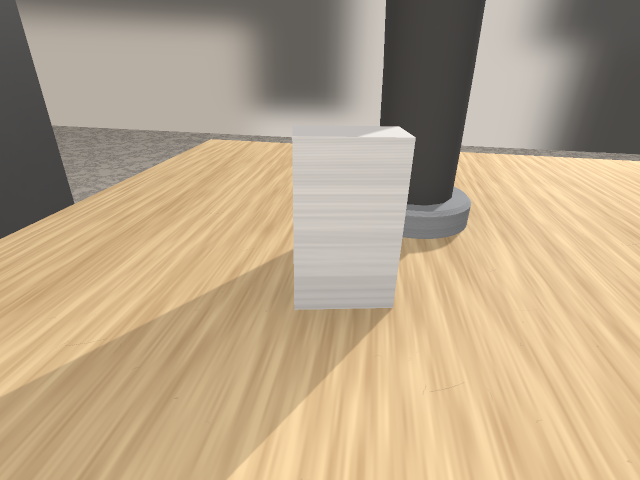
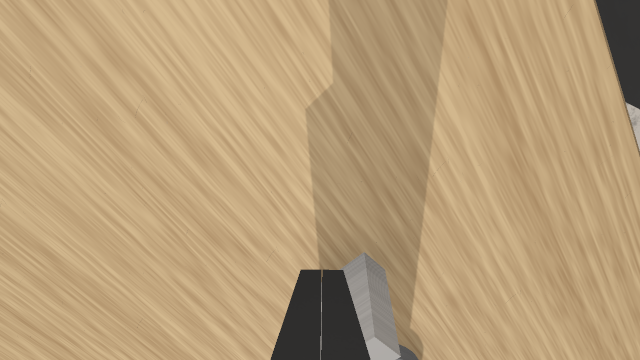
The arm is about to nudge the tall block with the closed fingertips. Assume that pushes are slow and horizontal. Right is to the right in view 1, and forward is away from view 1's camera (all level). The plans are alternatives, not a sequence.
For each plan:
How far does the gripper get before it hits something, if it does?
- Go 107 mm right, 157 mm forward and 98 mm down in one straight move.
About 193 mm
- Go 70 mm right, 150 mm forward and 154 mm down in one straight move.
About 175 mm
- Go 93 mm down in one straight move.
All the way
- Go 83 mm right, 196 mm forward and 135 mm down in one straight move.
About 166 mm
